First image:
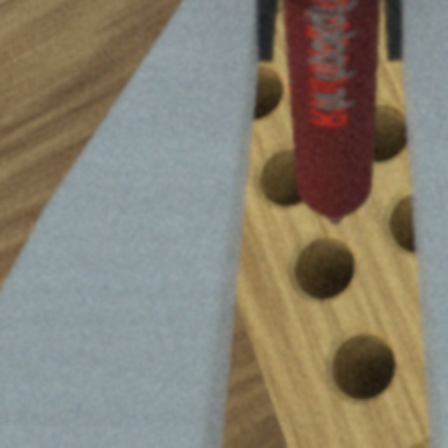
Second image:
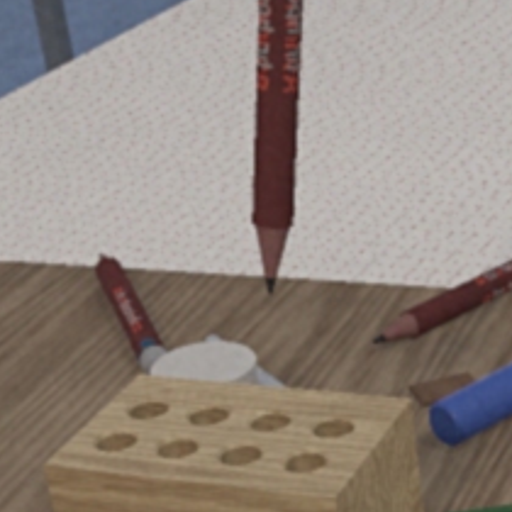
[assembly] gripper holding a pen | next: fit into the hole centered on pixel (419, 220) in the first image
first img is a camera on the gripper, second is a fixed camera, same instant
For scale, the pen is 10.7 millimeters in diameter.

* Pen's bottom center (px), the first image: [335, 221]
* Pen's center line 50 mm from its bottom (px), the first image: [332, 89]
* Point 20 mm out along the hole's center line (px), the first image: [395, 183]
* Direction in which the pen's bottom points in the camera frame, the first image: [0.00, 0.51, 0.86]
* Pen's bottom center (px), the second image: [270, 293]
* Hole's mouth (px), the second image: [270, 419]
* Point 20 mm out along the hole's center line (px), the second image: [260, 354]
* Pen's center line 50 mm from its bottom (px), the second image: [277, 95]
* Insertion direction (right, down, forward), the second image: [0.07, 0.85, 0.53]
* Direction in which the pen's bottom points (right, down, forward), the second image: [-0.08, 0.93, 0.37]
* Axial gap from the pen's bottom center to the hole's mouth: 42.8 mm
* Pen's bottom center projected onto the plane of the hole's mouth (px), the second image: [292, 439]
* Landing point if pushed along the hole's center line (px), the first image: [394, 298]
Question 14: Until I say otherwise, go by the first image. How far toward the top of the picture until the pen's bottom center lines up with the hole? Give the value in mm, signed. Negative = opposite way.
13.5
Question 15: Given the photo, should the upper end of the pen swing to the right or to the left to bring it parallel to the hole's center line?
Left
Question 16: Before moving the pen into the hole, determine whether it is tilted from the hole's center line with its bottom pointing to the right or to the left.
Left
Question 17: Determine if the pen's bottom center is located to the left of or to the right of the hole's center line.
Left
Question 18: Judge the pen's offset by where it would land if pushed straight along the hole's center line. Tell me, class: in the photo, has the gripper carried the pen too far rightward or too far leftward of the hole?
It has carried it too far leftward.
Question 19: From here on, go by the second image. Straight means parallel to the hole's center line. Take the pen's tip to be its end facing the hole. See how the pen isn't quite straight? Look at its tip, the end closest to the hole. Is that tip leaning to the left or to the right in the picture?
Left
